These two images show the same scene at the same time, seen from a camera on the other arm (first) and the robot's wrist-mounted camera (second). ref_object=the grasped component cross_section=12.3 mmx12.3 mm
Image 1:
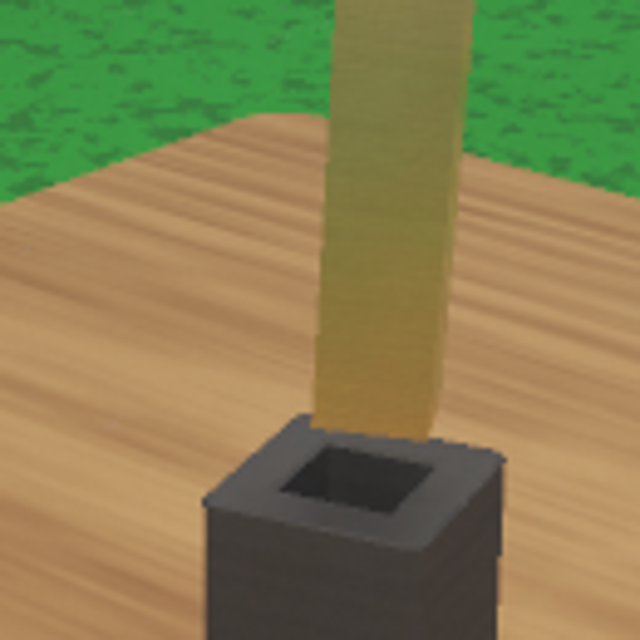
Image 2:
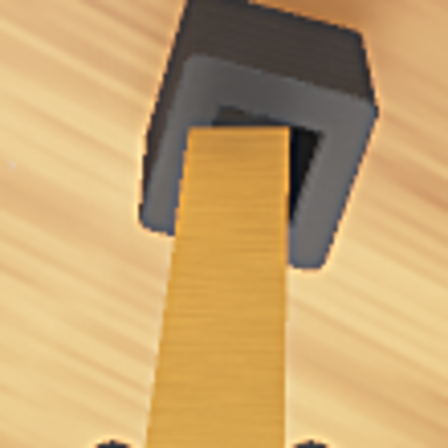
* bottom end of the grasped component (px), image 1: [377, 410]
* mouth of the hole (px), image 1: [357, 475]
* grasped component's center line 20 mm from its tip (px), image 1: [390, 231]
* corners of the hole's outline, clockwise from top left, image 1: [275, 487], [326, 440], [437, 462], [389, 512]
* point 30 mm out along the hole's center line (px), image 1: [362, 213]
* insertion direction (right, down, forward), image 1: [-0.01, 0.88, 0.48]
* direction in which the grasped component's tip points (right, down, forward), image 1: [-0.05, 0.87, 0.49]
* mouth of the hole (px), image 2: [256, 167]
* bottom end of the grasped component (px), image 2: [238, 173]
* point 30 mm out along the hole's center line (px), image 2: [262, 275]
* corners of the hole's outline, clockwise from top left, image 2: [222, 109], [321, 135], [290, 224], [193, 198]
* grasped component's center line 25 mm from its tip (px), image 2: [232, 266]
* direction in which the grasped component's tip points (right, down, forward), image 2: [0.04, -0.42, 0.91]
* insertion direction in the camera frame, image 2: [0.00, -0.42, 0.91]
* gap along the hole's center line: 9.6 mm
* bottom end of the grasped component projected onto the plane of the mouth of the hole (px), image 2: [237, 142]
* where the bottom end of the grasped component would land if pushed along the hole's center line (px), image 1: [375, 491]

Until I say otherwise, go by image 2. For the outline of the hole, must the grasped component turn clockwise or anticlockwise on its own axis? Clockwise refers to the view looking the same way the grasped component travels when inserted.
clockwise

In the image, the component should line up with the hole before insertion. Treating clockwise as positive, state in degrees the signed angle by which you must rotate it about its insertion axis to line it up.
+16°

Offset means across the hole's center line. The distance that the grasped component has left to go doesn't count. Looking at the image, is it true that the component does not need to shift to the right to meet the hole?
No

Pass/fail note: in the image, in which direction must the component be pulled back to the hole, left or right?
Right

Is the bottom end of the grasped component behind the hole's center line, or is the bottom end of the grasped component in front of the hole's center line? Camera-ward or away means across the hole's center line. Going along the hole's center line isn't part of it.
in front

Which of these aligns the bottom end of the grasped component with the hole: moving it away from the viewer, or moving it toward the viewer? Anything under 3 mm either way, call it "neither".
away

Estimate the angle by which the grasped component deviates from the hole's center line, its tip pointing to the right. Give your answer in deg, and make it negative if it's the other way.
3

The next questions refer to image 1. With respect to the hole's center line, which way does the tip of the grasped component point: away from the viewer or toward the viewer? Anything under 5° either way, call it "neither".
neither

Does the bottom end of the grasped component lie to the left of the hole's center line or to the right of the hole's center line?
right

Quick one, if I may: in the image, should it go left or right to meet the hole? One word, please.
left
